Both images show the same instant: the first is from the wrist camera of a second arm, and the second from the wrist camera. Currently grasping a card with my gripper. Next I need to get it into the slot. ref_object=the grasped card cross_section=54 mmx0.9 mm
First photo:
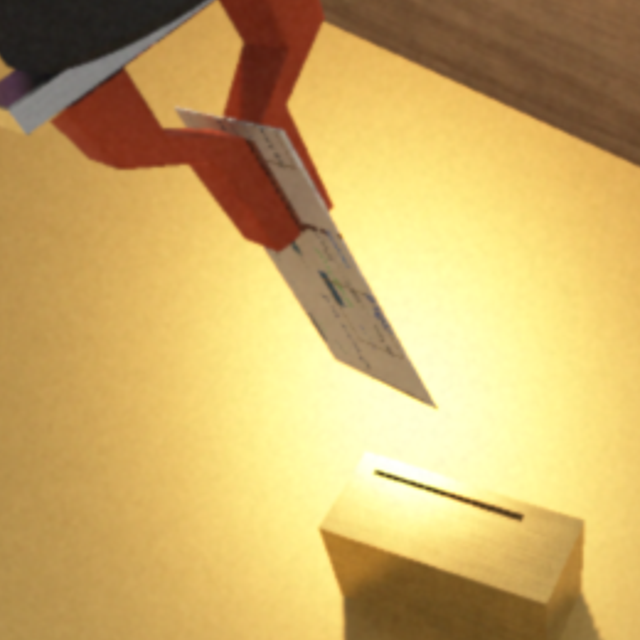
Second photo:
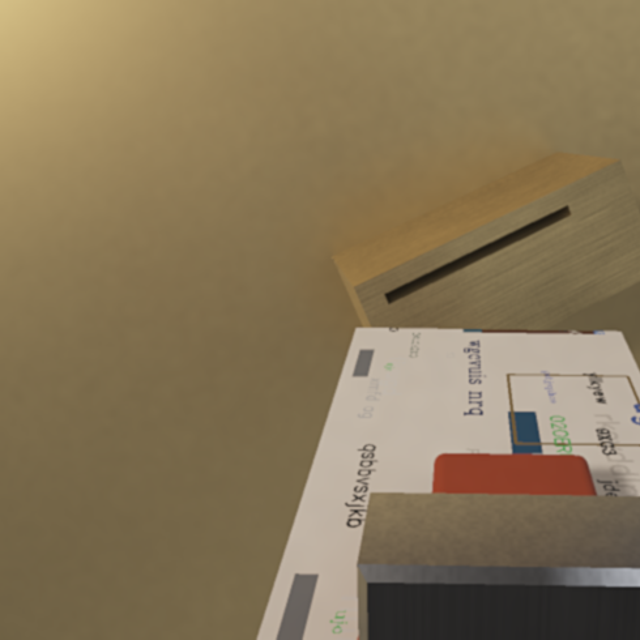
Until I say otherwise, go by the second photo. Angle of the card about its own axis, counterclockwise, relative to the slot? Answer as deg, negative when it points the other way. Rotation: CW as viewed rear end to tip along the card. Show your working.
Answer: Across its tip, its midline runs from (363,329) to (613,332)
Matched to the slot, that would run from (372,372) to (607,288)
So it's rolled about 22° clockwise
=> -22

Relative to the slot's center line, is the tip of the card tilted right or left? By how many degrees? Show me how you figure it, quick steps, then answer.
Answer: Tip at (488,331)
30 mm back along its center line: (494,409)
If it were straight, that would be at (546,380)
The difference has a component of 49.1 px left
At about 5.66 px/mm, that's 49.1 / 5.66 = 8.7 mm
Its rear end leans asin(8.7 / 30) = 17° that way, so its tip points right
=> 17 degrees right

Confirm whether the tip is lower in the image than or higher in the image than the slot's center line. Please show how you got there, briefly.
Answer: Tip at (488,331), slot at (481,253)
Gap along the axis ≈ 48.1 mm
Pushed straight in, it lands at (429,281)
Its miss has a component of 24.8 px toward the bottom of the picture
Scale that way ≈ 3.69 px/mm
Offset = 24.8 / 3.69 = 6.7 mm
=> lower

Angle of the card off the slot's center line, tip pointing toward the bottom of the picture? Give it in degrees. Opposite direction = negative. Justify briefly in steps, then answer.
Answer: Tip at (488,331)
30 mm back along its center line: (494,409)
If it were straight, that would be at (546,380)
The difference has a component of 26.9 px toward the bottom of the picture
At about 5.86 px/mm, that's 26.9 / 5.86 = 4.6 mm
Its rear end leans asin(4.6 / 30) = 9° that way, so its tip points toward the top of the picture
=> -9

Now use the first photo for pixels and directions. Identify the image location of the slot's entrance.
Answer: (446,494)

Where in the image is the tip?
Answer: (384,383)

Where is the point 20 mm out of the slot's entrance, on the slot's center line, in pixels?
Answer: (441,456)

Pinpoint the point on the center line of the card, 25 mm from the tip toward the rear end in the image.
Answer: (345,319)

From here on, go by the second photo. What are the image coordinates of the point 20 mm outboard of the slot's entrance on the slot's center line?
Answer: (506,267)

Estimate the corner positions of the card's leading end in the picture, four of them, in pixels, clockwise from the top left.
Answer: (363,327), (613,330), (613,335), (363,331)

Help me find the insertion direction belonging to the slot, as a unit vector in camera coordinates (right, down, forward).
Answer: [-0.29, -0.07, 0.96]

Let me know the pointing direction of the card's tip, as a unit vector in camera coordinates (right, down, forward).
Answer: [0.01, -0.23, 0.97]

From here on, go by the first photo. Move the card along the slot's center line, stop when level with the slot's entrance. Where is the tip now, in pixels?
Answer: (404,482)

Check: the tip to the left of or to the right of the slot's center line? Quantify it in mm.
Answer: 13.6 mm left
